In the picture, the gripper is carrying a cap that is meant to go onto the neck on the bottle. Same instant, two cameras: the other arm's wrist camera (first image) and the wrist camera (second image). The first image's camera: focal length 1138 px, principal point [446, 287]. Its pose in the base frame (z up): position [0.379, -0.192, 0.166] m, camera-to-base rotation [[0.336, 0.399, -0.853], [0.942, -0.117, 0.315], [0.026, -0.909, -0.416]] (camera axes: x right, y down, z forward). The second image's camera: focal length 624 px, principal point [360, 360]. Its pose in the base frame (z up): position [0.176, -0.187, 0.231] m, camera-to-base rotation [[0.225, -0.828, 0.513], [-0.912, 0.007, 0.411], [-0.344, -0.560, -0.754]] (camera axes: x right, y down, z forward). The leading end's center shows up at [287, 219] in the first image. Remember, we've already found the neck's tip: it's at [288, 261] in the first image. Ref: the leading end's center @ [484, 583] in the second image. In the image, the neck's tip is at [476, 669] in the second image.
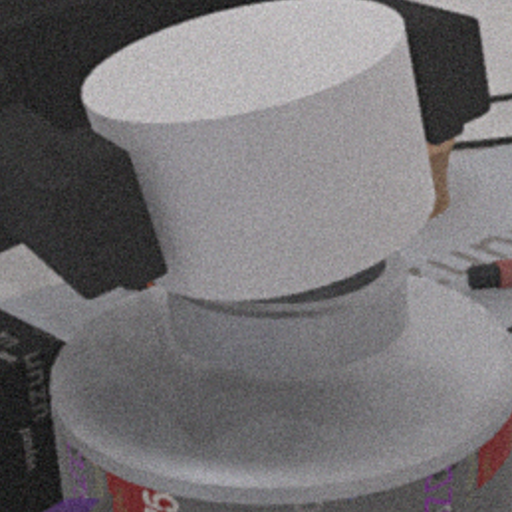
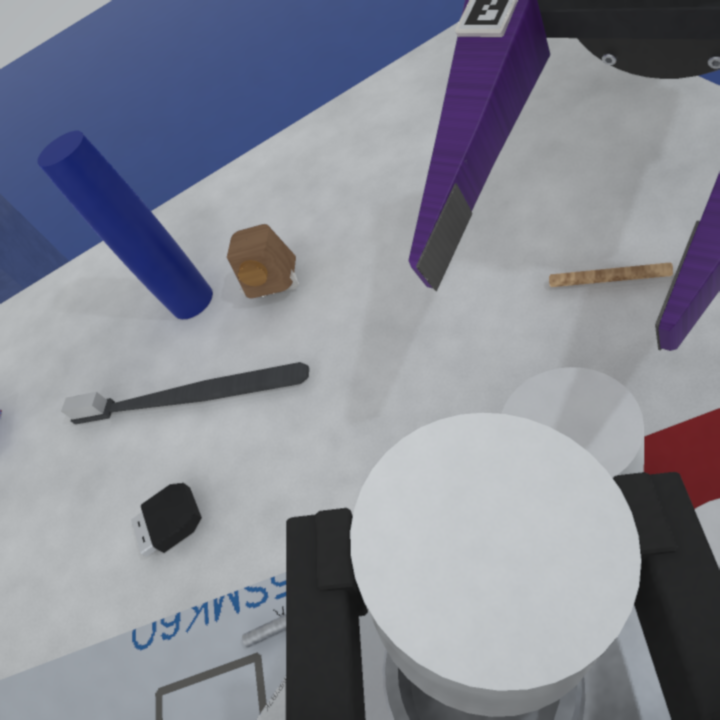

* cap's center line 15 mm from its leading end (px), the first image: [265, 134]
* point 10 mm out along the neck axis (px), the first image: [286, 209]
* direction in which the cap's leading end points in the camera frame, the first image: [0.16, 0.84, 0.52]
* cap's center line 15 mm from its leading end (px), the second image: [487, 559]
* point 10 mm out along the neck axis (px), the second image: [465, 660]
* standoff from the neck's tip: 13.8 mm
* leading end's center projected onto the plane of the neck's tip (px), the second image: [496, 601]
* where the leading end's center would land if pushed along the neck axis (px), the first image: [290, 297]

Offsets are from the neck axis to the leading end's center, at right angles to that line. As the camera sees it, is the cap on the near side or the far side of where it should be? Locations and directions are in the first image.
the near side

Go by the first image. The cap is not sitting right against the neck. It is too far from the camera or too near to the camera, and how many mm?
Too near to the camera, by 14.8 mm.

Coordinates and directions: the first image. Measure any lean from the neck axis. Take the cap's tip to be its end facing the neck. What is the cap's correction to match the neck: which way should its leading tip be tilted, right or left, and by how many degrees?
Left, 11 degrees

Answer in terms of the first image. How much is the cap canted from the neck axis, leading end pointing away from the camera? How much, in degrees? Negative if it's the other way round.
+6

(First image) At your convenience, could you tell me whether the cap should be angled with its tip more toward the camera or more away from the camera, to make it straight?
Toward
